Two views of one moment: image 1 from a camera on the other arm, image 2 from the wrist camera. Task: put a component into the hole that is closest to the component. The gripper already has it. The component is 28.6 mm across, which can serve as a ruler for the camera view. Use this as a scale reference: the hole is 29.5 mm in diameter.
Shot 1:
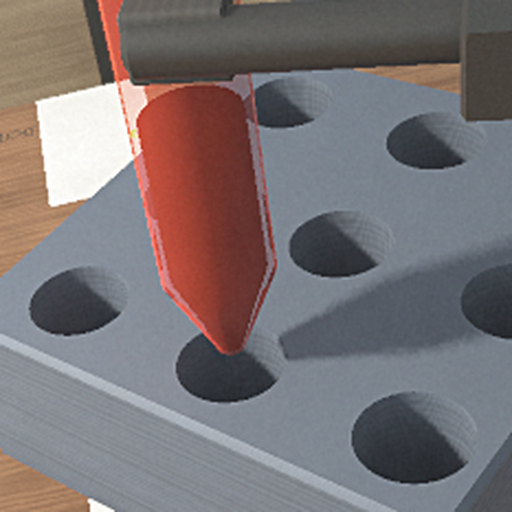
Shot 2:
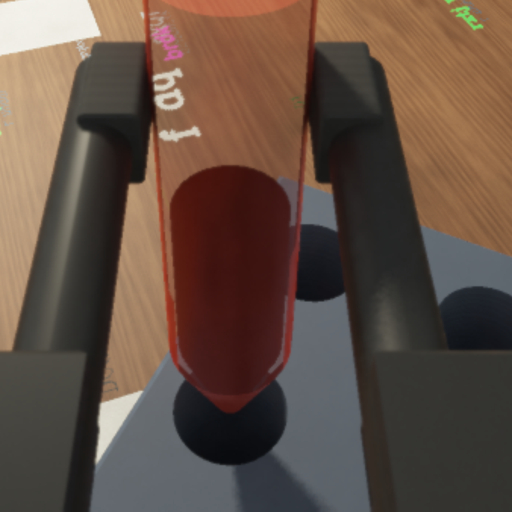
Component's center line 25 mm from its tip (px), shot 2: (230, 341)
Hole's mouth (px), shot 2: (230, 409)
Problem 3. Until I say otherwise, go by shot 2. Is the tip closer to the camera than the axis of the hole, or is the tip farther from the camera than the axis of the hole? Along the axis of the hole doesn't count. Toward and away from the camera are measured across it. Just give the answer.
Closer
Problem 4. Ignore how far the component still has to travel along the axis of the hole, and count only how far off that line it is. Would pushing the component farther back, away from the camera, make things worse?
No
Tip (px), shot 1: (231, 345)
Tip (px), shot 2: (230, 399)
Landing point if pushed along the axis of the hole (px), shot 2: (230, 413)
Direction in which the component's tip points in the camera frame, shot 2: [0.00, 0.78, 0.62]
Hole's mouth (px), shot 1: (231, 362)
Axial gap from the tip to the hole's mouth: 6.3 mm
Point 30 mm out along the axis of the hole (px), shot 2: (230, 340)
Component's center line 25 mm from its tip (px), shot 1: (218, 271)
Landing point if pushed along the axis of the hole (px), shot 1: (234, 362)
